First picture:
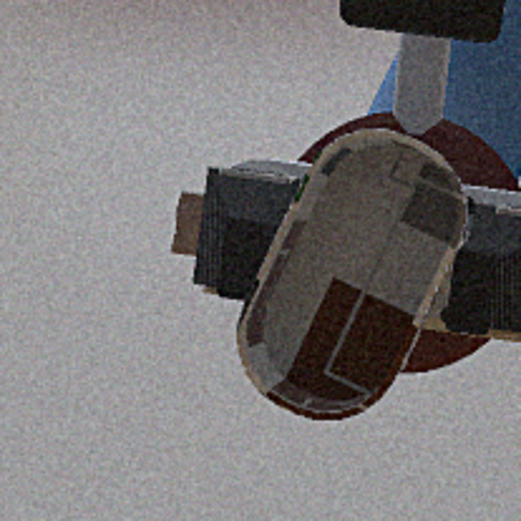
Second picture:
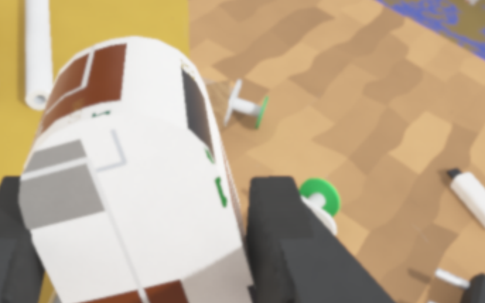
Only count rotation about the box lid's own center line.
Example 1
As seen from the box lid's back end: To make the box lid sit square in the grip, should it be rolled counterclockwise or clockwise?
clockwise
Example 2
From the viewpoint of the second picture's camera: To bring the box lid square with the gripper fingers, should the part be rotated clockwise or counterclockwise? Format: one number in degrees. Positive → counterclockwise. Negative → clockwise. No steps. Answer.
-17
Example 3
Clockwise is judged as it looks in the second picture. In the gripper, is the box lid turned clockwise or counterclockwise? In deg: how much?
counterclockwise, 17°
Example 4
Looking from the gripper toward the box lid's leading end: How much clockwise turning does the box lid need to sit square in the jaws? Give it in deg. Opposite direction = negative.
17
